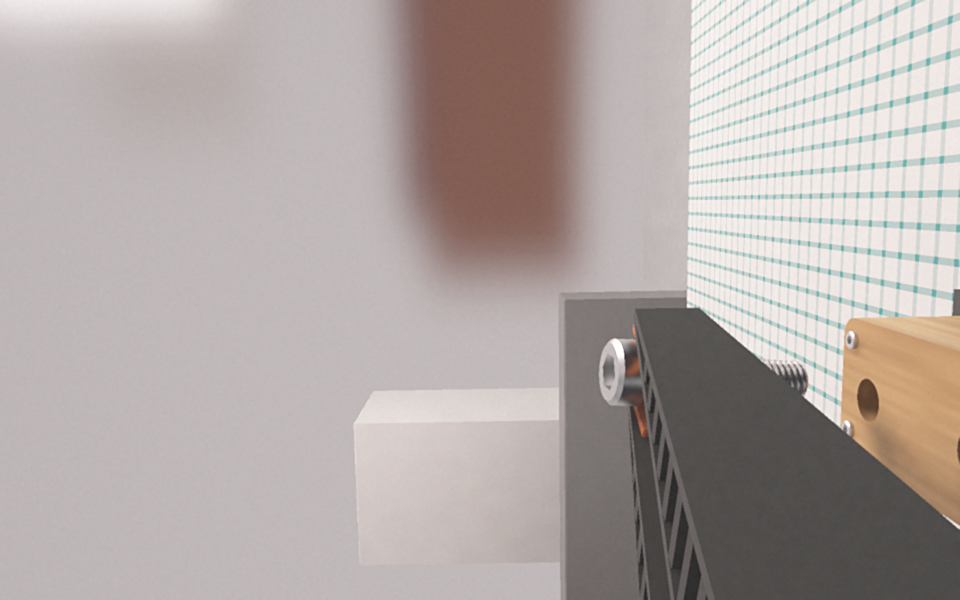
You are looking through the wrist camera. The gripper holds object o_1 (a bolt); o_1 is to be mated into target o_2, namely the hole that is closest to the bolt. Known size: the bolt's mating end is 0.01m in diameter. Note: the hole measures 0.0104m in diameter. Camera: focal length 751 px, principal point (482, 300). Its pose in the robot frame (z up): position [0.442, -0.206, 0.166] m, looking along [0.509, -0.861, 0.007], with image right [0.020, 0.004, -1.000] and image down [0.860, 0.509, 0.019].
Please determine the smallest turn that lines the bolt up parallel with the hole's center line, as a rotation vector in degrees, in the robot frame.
[6, 9, 0]
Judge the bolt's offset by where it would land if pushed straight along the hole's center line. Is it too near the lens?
No
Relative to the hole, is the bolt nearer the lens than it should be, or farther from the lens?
Farther
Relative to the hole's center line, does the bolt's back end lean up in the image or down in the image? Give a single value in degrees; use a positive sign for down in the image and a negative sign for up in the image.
-3
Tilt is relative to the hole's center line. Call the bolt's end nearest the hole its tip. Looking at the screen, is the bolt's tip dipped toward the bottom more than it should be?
Yes
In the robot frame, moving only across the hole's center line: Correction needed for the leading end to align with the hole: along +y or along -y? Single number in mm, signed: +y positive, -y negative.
4.5
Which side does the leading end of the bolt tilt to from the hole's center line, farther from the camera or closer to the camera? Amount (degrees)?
Farther, 11°
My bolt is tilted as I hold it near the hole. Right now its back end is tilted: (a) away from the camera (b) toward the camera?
b
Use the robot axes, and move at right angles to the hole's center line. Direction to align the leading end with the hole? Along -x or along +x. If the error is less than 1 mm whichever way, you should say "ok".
+x
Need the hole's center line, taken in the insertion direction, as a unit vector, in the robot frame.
[0.00, 0.00, -1.00]
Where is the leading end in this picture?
(797, 381)
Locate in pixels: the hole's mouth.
(867, 400)
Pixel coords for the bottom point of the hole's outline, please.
(869, 422)
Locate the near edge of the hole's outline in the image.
(878, 400)
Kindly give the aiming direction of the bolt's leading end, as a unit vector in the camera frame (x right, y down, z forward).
[0.98, 0.06, 0.17]
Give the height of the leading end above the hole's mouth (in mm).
15.7 mm
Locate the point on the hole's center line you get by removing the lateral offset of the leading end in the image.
(802, 401)
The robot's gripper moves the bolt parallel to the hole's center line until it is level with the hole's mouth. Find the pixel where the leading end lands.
(862, 380)
